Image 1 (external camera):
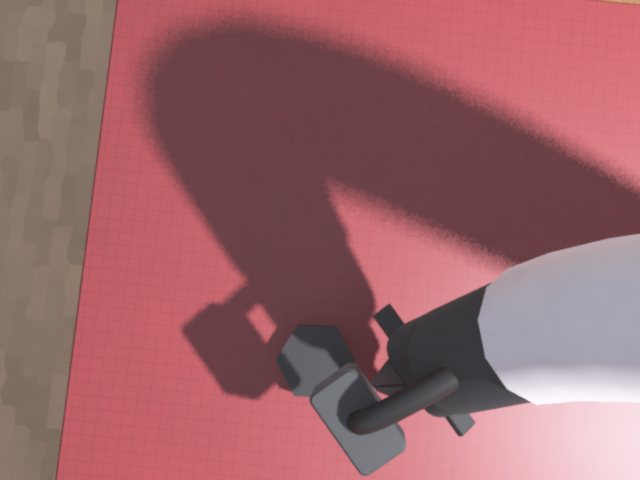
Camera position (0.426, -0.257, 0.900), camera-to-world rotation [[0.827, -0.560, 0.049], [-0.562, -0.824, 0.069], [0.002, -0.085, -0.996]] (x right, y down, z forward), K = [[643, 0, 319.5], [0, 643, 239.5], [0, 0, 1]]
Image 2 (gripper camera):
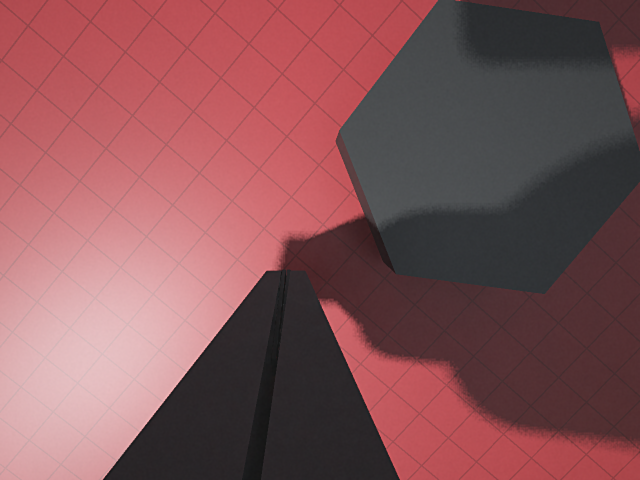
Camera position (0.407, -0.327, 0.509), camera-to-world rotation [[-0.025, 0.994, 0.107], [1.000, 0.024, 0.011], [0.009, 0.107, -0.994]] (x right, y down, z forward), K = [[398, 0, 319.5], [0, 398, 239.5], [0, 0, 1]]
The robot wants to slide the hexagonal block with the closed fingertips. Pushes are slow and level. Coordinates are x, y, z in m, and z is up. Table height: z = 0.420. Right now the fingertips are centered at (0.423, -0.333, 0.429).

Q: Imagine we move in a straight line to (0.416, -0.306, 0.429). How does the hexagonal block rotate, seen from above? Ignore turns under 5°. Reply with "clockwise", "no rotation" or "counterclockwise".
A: counterclockwise
